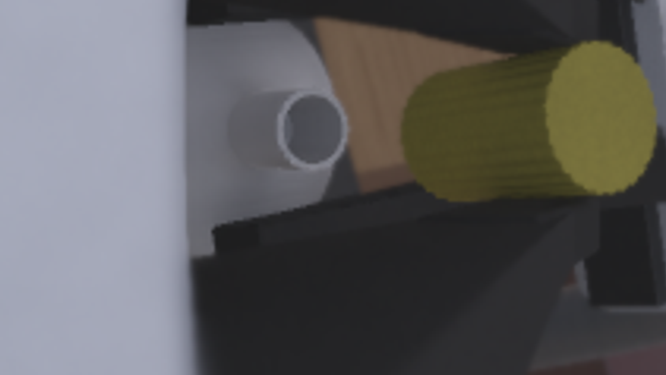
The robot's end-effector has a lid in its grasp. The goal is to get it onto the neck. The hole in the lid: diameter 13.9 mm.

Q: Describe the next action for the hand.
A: Tilt the lid's tail end 4.3° toward the bottom of the picture, pivoting on its leading end. Shift the lid 1 mm toward the top of the picture and 9 mm toward the viewer. Then slide it straight on.
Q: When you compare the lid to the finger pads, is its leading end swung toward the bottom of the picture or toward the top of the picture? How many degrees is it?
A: down, 4.4°
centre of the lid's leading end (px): (455, 135)
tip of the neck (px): (313, 129)
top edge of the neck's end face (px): (313, 87)
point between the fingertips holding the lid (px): (549, 125)
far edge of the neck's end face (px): (348, 129)
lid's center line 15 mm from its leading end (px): (524, 127)
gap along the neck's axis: 25 mm
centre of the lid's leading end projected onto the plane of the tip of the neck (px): (361, 135)
